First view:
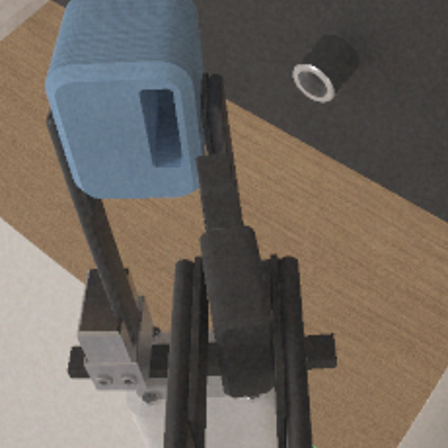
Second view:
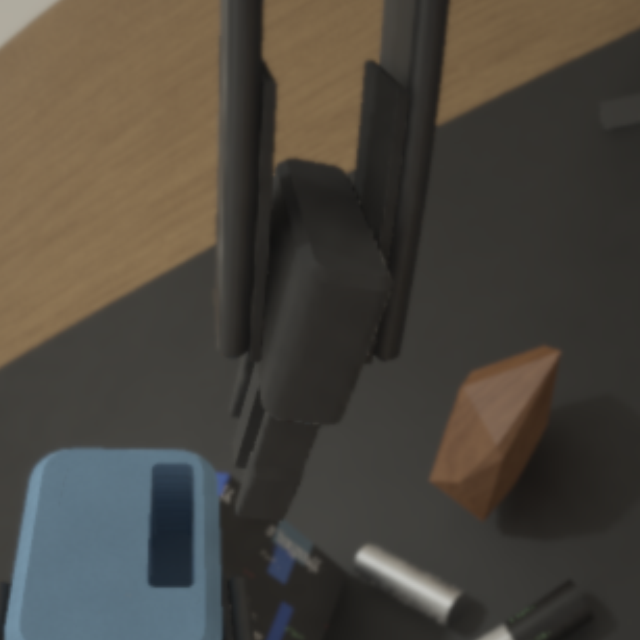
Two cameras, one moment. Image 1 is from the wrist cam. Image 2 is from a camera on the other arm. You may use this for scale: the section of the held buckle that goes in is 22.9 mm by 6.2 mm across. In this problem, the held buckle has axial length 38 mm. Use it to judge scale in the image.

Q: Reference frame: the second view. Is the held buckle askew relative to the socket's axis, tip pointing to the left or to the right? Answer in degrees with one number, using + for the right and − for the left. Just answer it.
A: -8
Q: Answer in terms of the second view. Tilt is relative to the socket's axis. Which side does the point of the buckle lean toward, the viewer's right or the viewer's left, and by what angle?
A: The viewer's left, 8°
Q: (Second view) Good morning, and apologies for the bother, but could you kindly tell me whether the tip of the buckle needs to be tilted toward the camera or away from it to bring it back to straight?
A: Away
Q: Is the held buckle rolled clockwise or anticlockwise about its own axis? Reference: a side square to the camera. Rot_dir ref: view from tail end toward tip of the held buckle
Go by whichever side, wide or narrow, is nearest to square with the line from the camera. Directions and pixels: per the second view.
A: anticlockwise
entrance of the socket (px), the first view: [162, 130]
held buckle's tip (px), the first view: [215, 190]
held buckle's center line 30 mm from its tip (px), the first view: [240, 323]
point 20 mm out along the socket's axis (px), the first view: [156, 207]
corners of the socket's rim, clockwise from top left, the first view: [138, 90], [172, 88], [184, 166], [153, 167]
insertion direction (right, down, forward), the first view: [-0.02, -0.70, 0.72]
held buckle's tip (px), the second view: [255, 460]
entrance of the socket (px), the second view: [171, 521]
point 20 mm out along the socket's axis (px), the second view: [172, 428]
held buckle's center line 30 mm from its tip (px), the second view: [313, 272]
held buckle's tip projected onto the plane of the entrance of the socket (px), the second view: [246, 529]
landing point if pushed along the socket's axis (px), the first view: [216, 132]
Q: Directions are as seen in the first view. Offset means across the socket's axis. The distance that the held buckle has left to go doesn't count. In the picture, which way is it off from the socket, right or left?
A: right
